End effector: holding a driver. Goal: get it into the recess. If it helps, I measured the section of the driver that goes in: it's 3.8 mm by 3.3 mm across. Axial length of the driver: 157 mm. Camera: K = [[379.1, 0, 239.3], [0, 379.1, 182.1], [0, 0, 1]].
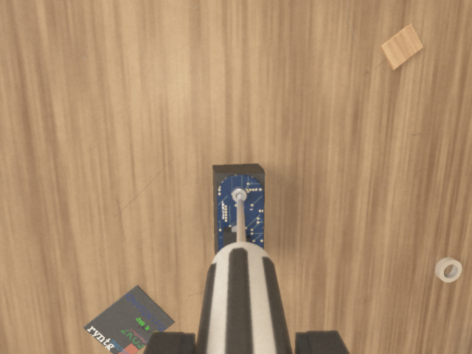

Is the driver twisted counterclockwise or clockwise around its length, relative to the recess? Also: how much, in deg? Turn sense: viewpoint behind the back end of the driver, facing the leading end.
Can't tell exactly from this view: probably between 14° clockwise and 23° counterclockwise. A closer look or another angle would help.
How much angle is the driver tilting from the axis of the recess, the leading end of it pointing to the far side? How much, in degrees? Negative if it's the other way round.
0
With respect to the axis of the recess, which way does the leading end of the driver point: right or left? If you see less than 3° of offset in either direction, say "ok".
ok
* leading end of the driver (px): [240, 197]
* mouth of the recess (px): [239, 196]
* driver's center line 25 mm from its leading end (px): [240, 211]
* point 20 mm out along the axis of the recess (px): [239, 207]
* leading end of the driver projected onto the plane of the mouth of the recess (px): [239, 195]
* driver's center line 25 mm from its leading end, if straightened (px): [240, 211]
